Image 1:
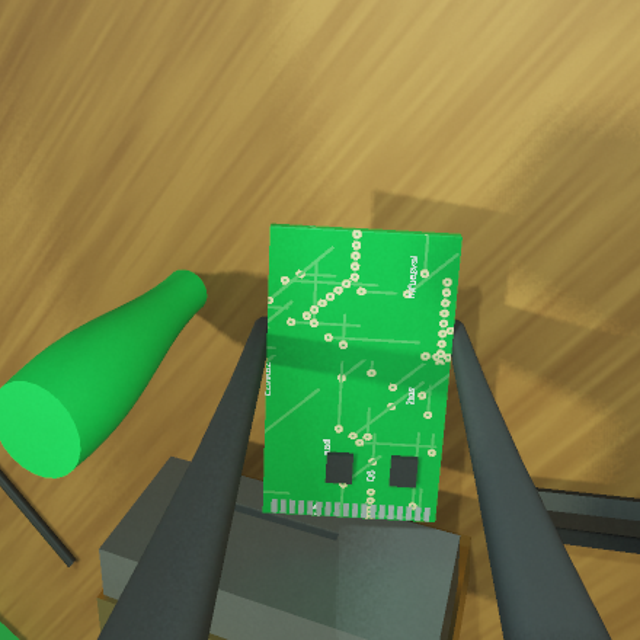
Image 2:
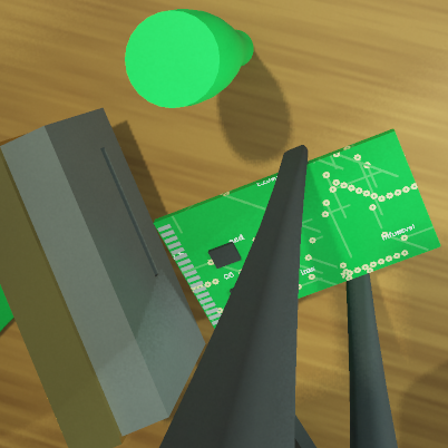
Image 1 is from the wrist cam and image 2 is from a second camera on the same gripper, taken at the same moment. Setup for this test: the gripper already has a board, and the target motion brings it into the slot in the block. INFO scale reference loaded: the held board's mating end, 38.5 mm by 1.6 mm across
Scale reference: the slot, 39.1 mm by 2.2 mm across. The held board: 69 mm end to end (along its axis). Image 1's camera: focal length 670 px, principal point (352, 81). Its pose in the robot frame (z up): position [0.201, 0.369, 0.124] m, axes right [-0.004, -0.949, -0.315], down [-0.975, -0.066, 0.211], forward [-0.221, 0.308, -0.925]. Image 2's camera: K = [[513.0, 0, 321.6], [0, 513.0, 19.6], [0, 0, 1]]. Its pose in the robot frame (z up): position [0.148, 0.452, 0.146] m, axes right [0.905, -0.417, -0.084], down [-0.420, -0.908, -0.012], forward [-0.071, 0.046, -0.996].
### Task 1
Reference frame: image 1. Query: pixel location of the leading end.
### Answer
(348, 515)
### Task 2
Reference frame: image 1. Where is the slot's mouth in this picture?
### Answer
(260, 514)
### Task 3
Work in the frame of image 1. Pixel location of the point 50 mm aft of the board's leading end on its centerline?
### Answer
(360, 315)
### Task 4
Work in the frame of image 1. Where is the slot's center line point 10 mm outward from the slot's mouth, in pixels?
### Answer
(259, 478)
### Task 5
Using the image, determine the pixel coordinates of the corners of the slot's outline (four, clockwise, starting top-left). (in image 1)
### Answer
(191, 489), (339, 532), (336, 540), (186, 496)
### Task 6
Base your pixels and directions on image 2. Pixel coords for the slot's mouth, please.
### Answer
(129, 211)
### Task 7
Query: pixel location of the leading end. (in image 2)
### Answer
(185, 276)
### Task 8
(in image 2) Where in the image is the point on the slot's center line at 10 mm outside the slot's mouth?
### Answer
(160, 197)
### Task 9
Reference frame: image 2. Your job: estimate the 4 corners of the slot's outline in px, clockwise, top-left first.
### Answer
(100, 148), (104, 146), (158, 273), (155, 277)
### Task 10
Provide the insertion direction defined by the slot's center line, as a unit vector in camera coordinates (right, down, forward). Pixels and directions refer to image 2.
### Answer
[-0.90, 0.42, 0.07]
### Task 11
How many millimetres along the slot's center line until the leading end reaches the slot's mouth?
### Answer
7.8 mm
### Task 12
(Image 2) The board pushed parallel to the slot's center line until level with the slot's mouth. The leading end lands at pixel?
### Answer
(160, 286)
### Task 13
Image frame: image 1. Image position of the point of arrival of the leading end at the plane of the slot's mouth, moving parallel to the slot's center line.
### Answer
(349, 543)
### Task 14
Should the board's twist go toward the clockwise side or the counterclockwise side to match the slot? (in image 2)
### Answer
clockwise
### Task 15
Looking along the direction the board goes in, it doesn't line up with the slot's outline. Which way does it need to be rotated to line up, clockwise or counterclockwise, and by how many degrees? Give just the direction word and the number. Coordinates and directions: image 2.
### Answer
clockwise 17
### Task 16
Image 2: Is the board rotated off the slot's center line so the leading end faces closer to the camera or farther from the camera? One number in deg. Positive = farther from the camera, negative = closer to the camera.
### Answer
-1
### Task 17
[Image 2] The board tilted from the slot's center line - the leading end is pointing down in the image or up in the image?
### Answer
up
